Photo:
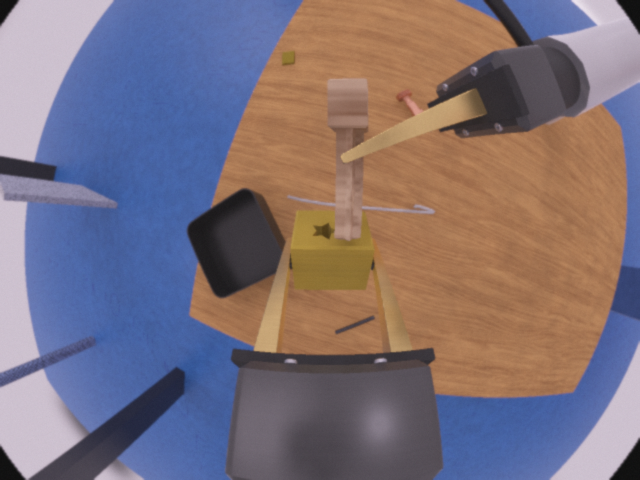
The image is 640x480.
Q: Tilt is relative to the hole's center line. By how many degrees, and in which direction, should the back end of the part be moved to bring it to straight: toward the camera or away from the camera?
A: 22°, toward the camera

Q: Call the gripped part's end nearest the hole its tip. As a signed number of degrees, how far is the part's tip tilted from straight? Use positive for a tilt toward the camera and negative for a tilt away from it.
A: +22°

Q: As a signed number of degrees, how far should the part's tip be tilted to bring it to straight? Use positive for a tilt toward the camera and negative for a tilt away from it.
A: -22°

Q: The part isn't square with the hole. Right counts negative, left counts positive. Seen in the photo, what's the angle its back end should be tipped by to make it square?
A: -2°

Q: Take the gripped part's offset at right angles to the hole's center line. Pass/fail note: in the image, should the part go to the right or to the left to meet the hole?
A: To the left

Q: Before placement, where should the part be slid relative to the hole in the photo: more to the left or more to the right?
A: It should be slid more to the left.

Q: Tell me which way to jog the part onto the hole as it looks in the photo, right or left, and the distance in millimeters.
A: Left, 12.7 millimeters

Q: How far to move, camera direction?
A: 11.1 mm away from the camera.

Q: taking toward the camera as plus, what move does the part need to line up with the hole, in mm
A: -11.1 mm

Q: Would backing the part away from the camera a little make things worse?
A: No
